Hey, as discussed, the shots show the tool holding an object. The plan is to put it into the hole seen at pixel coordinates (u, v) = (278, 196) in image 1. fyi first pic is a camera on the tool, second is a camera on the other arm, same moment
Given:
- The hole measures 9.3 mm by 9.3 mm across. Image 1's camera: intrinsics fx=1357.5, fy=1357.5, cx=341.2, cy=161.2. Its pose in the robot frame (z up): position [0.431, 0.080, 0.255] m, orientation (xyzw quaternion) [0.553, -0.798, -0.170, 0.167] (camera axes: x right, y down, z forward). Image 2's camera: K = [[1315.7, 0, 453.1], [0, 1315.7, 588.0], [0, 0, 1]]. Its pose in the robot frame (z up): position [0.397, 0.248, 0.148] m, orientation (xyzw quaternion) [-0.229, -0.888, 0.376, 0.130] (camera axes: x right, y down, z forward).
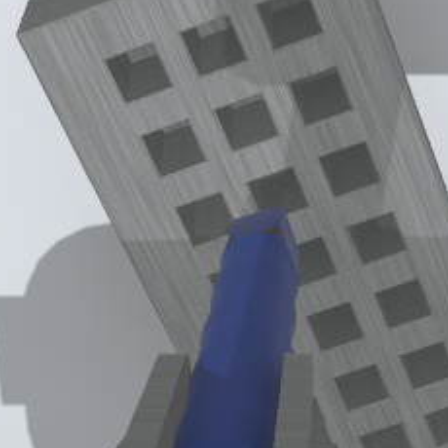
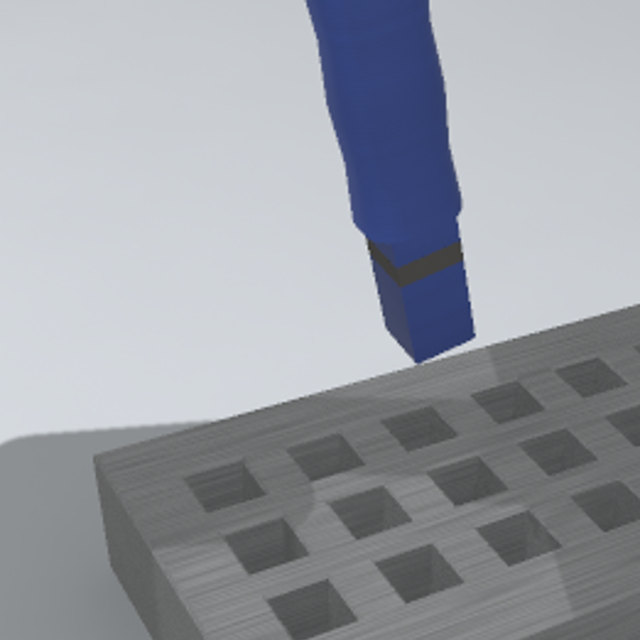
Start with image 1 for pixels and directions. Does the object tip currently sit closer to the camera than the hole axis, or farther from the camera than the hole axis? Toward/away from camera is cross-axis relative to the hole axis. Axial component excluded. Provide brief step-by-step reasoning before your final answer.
Image 1: tip at (266, 235), hole at (278, 196)
Image 2: tip at (430, 335), hole at (467, 478)
Let g be the gap along the axis, d the offset away from image 1's camera, and s the offset to the right in image 1
s ≈ -2.6 mm
In image 1 it looks 6.6 mm out along the axis: 0.48 g + 0.88 d + 0.01 s = 6.6
In image 2 it looks 18.8 mm out along the axis: 0.78 g + 0.17 d + 0.59 s = 18.8
Solving: g = 27.7 mm, d = -7.6 mm
So: closer

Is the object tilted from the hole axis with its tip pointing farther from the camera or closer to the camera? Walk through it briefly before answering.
Tip at (266, 235)
50 mm back along its center line: (247, 349)
If it were straight, that would be at (277, 414)
The difference has a component of 61.9 px closer to the camera
At about 5.87 px/mm, that's 61.9 / 5.87 = 10.5 mm
Its back end leans asin(10.5 / 50) = 12° that way, so its tip points farther from the camera
So: farther

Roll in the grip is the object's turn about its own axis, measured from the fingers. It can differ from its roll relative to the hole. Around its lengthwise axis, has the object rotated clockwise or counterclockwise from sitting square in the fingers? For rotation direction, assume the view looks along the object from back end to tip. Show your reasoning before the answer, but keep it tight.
Across its tip, its midline runs from (242, 242) to (290, 227)
Square in the fingers, that would run from (241, 235) to (291, 235)
So it's rolled about 18° counterclockwise
So: counterclockwise

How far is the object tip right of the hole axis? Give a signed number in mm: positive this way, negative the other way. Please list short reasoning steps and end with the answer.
Tip at (266, 235), hole at (278, 196)
Gap along the axis ≈ 27.6 mm
Pushed straight in, it lands at (262, 162)
Its miss has a component of 13.6 px left
Scale that way ≈ 5.2 px/mm
Offset = 13.6 / 5.2 = 2.6 mm
So: -2.6

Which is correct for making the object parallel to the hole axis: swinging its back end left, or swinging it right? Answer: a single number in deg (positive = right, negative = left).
4

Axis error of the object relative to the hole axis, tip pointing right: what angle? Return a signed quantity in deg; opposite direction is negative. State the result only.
4
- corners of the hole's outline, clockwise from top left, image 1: (246, 184), (292, 168), (309, 207), (264, 223)
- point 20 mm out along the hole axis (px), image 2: (476, 367)
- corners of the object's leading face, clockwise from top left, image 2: (388, 331), (443, 306), (473, 339), (417, 364)
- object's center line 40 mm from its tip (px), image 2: (378, 55)
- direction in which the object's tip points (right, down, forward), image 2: [0.13, 0.64, 0.76]
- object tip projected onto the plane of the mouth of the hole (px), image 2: (422, 493)

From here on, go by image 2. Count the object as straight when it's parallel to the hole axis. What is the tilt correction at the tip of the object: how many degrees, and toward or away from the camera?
7° toward the camera

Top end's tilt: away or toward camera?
toward
